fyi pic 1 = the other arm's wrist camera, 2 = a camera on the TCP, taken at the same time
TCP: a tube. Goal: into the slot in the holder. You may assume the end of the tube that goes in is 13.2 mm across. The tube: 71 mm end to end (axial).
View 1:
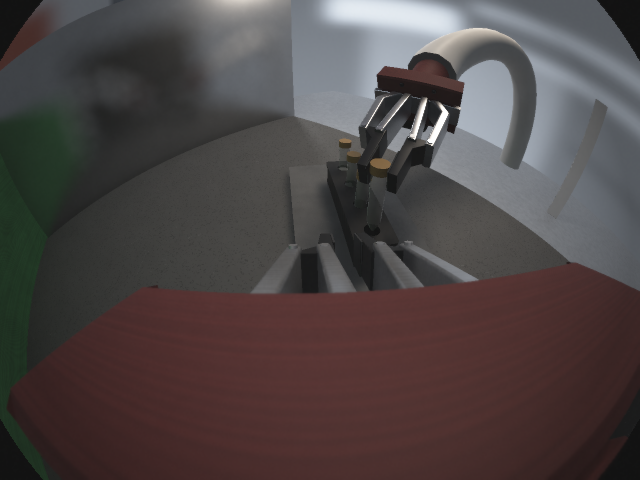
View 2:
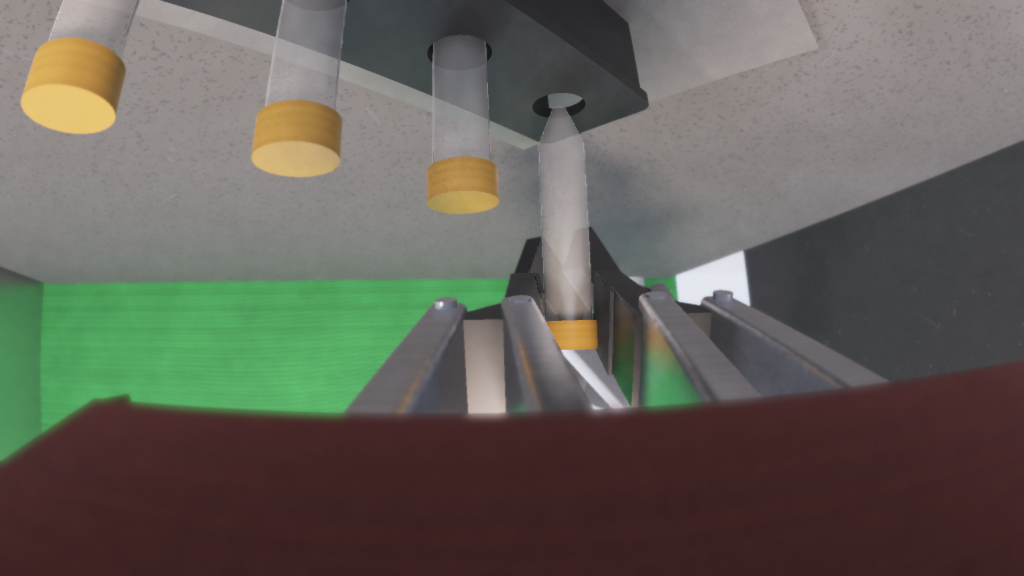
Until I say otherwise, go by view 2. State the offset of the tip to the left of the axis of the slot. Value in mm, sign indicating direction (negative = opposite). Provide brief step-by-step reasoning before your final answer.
Tip at (559, 106), slot at (558, 106)
Gap along the axis ≈ 0.3 mm
Pushed straight in, it lands at (558, 105)
Its miss has a component of 0.1 px to the right
Scale that way ≈ 3.35 px/mm
Offset = 0.1 / 3.35 = 0.0 mm
So: 0.0
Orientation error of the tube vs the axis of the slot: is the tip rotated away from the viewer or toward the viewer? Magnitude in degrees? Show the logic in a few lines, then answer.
If it were straight, the tube would be seen about 62° from end-on
It's seen about 66° from end-on
Its rear end leans 66 - 62 = 4° away from the viewer, so its tip points toward the viewer
So: toward, 4 degrees
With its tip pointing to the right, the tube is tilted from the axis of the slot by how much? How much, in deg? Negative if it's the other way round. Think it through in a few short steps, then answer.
Tip at (559, 106)
50 mm back along its center line: (566, 273)
If it were straight, that would be at (573, 270)
The difference has a component of 6.8 px to the left
At about 3.63 px/mm, that's 6.8 / 3.63 = 1.9 mm
Its rear end leans asin(1.9 / 50) = 2° that way, so its tip points to the right
So: 2
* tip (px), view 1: (372, 229)
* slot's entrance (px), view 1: (372, 229)
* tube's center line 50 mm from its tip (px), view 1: (378, 186)
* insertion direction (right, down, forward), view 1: [0.00, 0.69, 0.72]
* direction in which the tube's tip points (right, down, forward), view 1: [0.06, 0.65, 0.75]
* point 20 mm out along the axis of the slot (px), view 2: (564, 167)
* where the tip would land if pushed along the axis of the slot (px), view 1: (372, 229)
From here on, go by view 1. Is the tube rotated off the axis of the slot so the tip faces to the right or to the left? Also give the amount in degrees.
right, 3 degrees
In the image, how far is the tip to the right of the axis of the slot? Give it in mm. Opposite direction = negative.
0.1
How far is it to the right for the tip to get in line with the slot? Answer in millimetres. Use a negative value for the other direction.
-0.1
